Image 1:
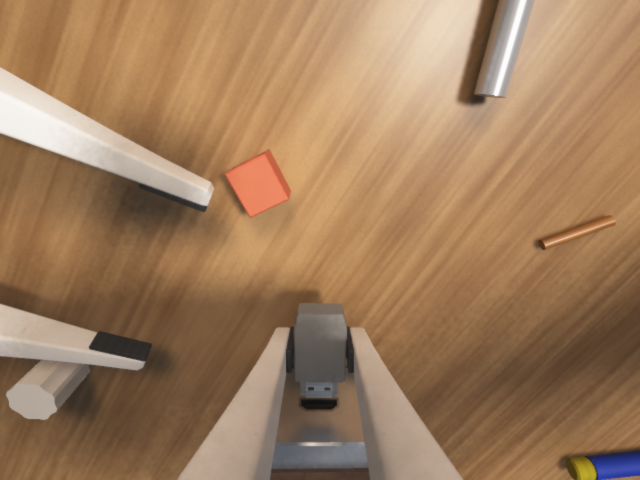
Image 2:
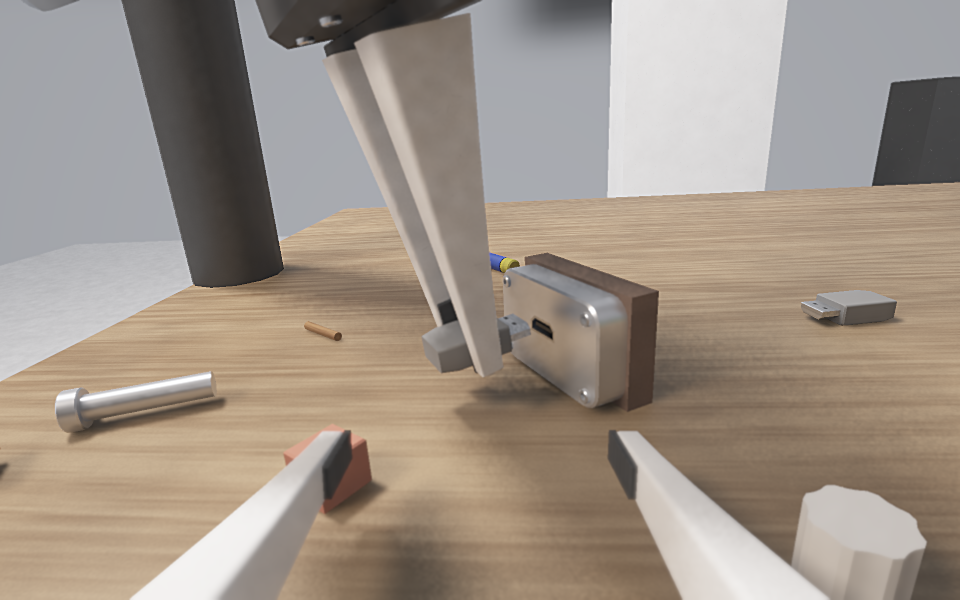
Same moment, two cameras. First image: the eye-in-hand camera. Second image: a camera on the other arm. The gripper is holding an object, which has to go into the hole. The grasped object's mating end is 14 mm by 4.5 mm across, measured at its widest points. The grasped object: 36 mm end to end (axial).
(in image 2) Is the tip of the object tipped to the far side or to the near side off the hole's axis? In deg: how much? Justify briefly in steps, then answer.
Tip at (520, 322)
30 mm back along its center line: (446, 348)
If it were straight, that would be at (446, 341)
The difference has a component of 1.5 px to the far side
At about 0.96 px/mm, that's 1.5 / 0.96 = 1.6 mm
Its tail end leans asin(1.6 / 30) = 3° that way, so its tip points to the near side
So: 3° to the near side

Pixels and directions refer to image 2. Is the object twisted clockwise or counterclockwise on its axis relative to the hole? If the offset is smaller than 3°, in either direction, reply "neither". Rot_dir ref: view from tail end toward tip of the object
neither

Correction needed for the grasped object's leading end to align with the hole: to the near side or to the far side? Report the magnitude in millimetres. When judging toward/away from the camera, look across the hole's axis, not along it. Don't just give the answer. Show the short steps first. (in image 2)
Image 2: tip at (520, 322), hole at (542, 327)
Image 1: tip at (319, 394), hole at (319, 404)
Let g be the gap along the axis, d the offset away from image 2's camera, and s the offset downward in image 2
s ≈ -3.8 mm
In image 2 it looks 7.2 mm out along the axis: 0.87 g + 0.5 d + 0.01 s = 7.2
In image 1 it looks -0.1 mm across the axis (right is positive): 0.89 d - 0.45 s = -0.1
Solving: g = 9.5 mm, d = -2.0 mm
So: 2.0 mm to the far side

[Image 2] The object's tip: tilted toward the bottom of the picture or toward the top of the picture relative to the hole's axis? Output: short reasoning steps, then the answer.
Tip at (520, 322)
30 mm back along its center line: (446, 348)
If it were straight, that would be at (446, 341)
The difference has a component of 7.5 px toward the bottom of the picture
At about 2.89 px/mm, that's 7.5 / 2.89 = 2.6 mm
Its tail end leans asin(2.6 / 30) = 5° that way, so its tip points toward the top of the picture
So: up
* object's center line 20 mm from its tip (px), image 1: (319, 348)
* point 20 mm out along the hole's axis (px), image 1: (319, 364)
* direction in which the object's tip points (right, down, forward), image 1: [-0.02, 0.97, 0.26]
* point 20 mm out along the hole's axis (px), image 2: (495, 339)
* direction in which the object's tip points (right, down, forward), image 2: [0.89, -0.29, 0.36]
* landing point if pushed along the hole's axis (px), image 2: (542, 317)
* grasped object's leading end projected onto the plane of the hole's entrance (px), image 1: (318, 413)

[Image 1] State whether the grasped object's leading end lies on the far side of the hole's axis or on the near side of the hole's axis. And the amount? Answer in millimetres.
4.3 mm to the near side
